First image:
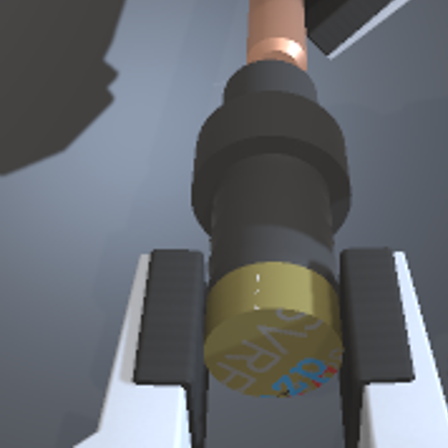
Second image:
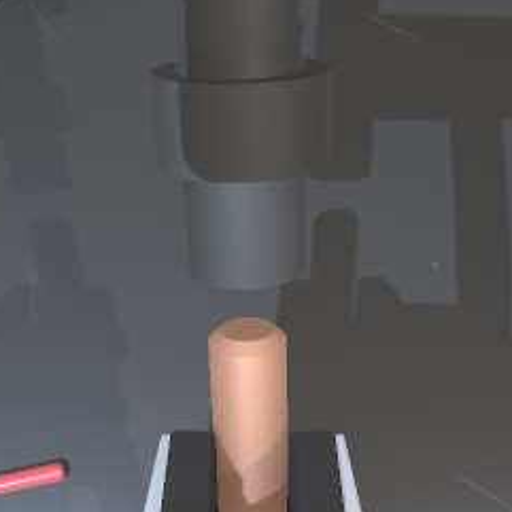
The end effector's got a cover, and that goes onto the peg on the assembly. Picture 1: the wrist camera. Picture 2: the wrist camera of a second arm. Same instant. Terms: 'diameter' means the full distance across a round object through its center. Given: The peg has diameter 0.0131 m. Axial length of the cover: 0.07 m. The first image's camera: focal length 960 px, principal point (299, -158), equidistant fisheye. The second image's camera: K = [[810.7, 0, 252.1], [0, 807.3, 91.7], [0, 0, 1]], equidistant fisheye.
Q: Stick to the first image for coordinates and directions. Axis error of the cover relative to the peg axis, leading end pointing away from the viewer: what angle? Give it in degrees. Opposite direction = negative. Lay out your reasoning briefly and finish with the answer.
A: If it were straight, the cover would be seen about 33° from end-on
It's seen about 33° from end-on
Its tail end leans 33 - 33 = 0°
Answer: 0

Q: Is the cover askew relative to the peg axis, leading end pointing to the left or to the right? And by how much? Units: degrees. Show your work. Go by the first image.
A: Leading end at (270, 98)
50 mm back along its center line: (272, 265)
If it were straight, that would be at (269, 266)
The difference has a component of 2.5 px to the right
At about 6.36 px/mm, that's 2.5 / 6.36 = 0.4 mm
Its tail end leans asin(0.4 / 50) = 0° that way
Answer: 0°
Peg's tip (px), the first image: (276, 68)
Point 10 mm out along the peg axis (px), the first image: (276, 94)
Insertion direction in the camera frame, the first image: [-0.02, -0.30, 0.95]
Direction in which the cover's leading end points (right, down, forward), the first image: [-0.03, -0.30, 0.95]
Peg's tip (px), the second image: (247, 328)
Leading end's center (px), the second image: (247, 267)
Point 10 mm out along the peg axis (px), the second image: (245, 274)
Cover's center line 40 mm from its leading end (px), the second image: (238, 22)
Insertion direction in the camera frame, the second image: [0.03, 0.98, 0.18]
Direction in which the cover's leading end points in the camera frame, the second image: [0.03, 0.98, 0.19]
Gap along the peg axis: 10.6 mm
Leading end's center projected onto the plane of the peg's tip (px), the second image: (248, 324)
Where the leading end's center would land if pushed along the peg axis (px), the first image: (270, 72)

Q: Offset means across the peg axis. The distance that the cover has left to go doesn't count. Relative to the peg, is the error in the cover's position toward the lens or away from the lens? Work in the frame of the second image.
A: Away from the lens

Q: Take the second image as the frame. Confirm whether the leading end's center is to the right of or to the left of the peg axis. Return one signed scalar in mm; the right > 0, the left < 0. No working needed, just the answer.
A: 0.3
